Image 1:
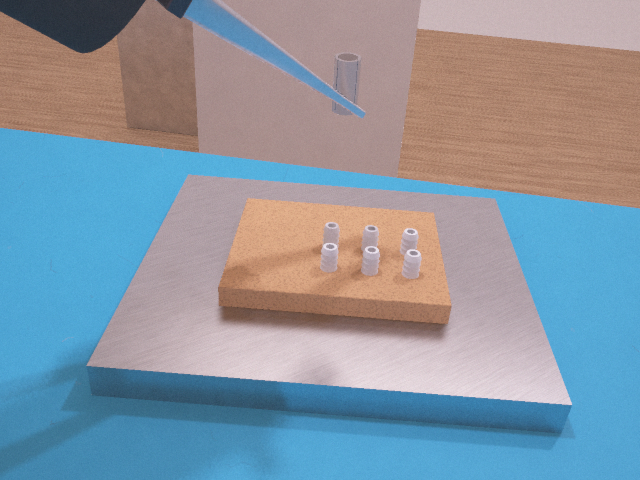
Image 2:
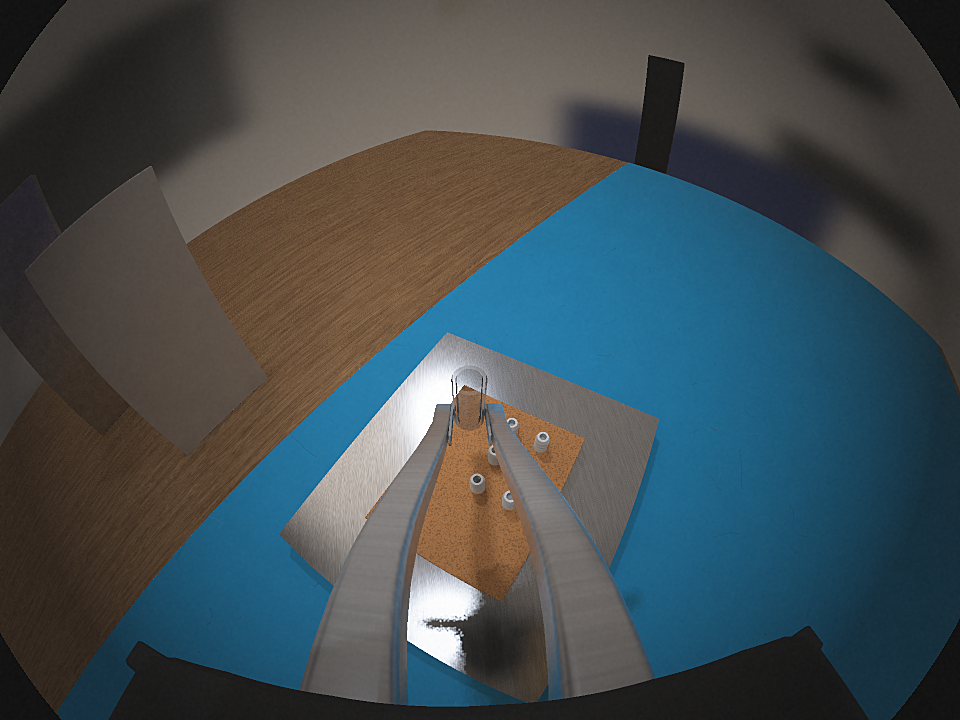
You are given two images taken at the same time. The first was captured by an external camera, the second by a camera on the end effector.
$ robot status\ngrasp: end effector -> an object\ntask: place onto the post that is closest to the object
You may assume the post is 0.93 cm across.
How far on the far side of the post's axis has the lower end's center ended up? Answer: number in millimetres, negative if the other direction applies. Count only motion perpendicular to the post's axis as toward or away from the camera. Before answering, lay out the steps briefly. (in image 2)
Image 2: lower end at (469, 417), post at (477, 479)
Image 1: lower end at (344, 110), post at (332, 225)
Let g be the gap along the axis, d the offset away from image 2's camera, and s the offset to the right in image 2
s ≈ -0.6 mm
In image 2 it looks 25.9 mm out along the axis: 0.36 g + 0.93 d = 25.9
In image 1 it looks 57.7 mm out along the axis: 0.86 g + 0.3 d - 0.41 s = 57.7
Solving: g = 66.0 mm, d = 2.3 mm
So: 2.3
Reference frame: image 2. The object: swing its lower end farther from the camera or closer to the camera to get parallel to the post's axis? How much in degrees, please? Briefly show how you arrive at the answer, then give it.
Lower end at (469, 417)
20 mm back along its center line: (469, 391)
If it were straight, that would be at (466, 389)
The difference has a component of 2.2 px closer to the camera
At about 2.2 px/mm, that's 2.2 / 2.2 = 1.0 mm
Its tail end leans asin(1.0 / 20) = 3° that way, so its lower end points farther from the camera
So: Closer, 3°
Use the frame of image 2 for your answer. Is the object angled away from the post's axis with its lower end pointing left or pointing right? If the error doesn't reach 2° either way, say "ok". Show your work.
Lower end at (469, 417)
20 mm back along its center line: (469, 391)
If it were straight, that would be at (466, 389)
The difference has a component of 2.9 px right
At about 2.73 px/mm, that's 2.9 / 2.73 = 1.1 mm
Its tail end leans asin(1.1 / 20) = 3° that way, so its lower end points left
So: Left
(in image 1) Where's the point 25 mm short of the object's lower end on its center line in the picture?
(347, 61)
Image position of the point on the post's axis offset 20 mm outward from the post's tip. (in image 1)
(334, 193)
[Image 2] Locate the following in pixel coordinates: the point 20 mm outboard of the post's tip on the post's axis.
(475, 465)
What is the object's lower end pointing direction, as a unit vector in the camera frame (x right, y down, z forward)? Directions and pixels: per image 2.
[-0.02, 0.61, 0.79]
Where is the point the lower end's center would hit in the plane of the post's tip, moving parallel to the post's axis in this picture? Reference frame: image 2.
(475, 475)
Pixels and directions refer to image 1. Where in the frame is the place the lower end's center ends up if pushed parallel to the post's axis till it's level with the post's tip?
(335, 223)
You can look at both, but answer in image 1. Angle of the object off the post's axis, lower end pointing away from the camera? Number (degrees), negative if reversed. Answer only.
4
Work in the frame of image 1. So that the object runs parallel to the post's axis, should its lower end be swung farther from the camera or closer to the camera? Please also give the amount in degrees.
Closer, 4°
